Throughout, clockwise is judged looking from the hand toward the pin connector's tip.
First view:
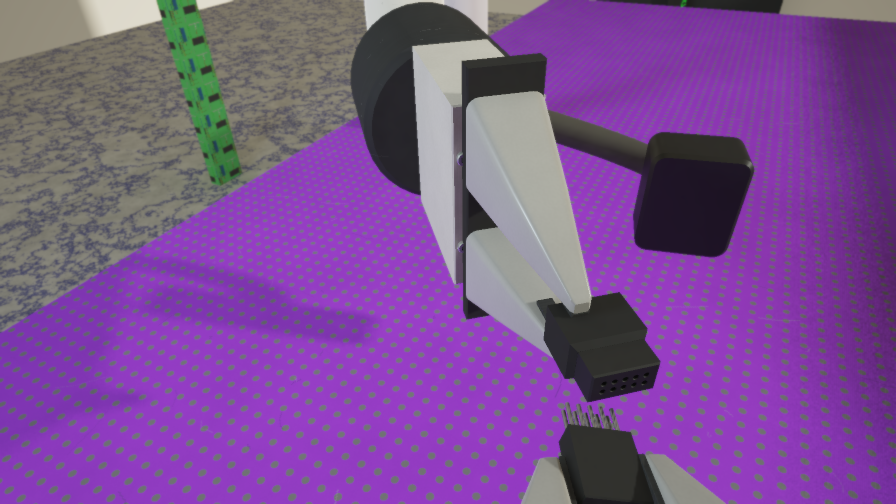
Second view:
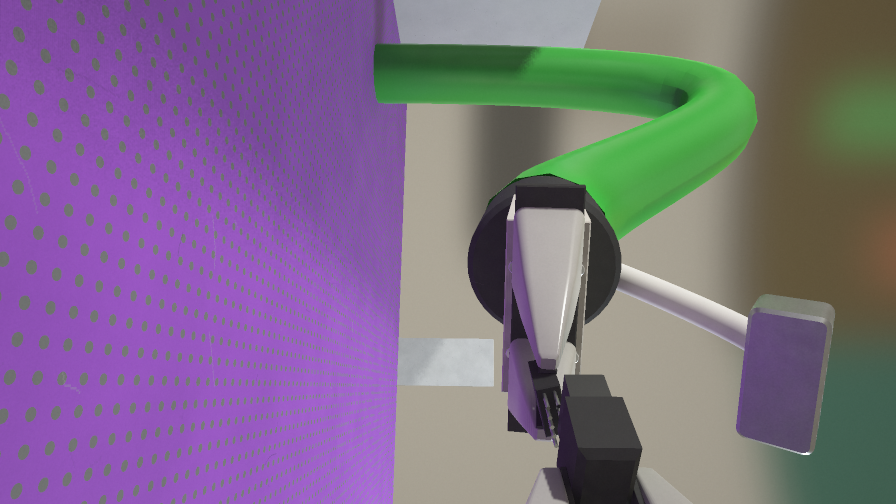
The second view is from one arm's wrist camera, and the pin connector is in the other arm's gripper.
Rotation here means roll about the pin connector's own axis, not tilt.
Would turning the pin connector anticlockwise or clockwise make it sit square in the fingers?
Anticlockwise

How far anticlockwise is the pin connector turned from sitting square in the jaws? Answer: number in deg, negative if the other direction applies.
-14
